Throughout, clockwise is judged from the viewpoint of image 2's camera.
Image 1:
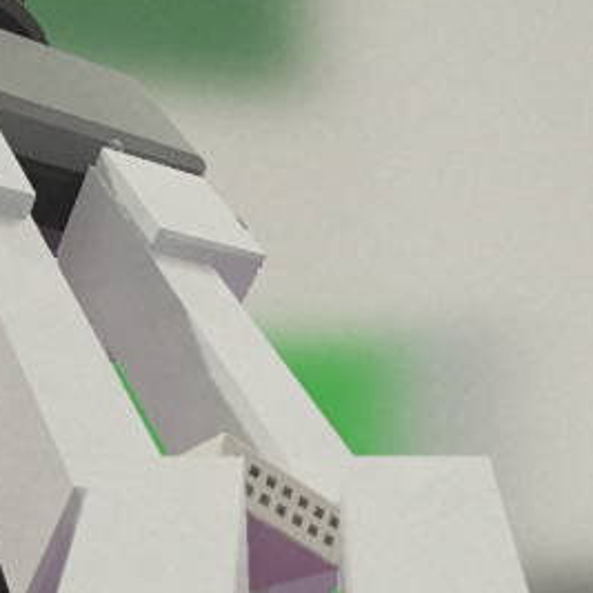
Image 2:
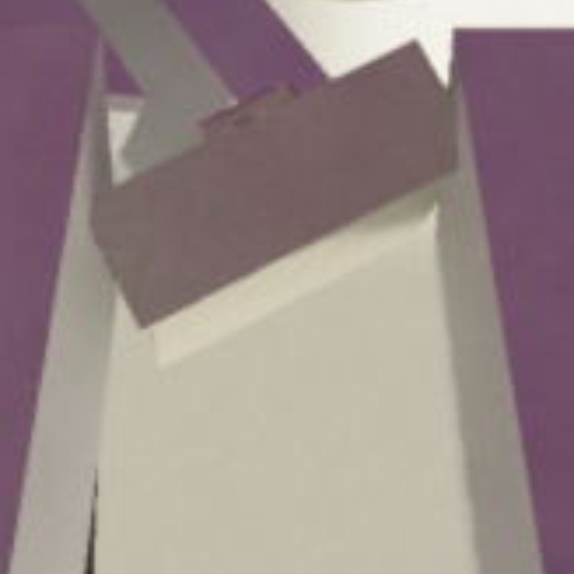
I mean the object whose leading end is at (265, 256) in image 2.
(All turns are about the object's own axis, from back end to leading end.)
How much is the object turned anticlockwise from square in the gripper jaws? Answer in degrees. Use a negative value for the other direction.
28
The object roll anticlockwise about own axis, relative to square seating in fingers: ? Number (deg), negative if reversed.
28
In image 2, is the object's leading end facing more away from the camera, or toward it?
Away
